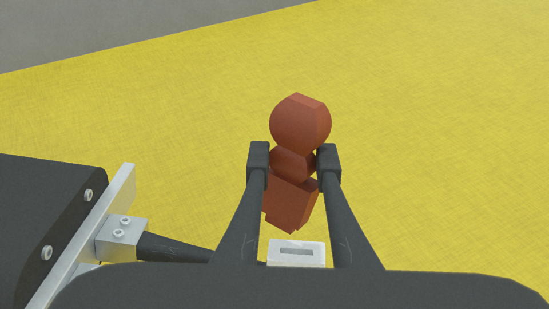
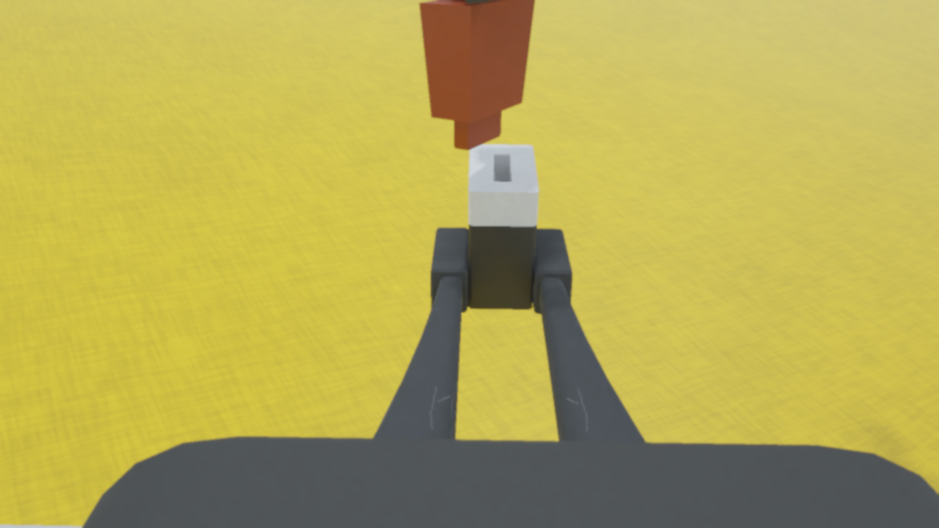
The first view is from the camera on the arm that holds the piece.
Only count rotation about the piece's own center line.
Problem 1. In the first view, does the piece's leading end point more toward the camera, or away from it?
away

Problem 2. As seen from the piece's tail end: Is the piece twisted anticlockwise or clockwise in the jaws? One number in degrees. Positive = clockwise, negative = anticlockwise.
+32
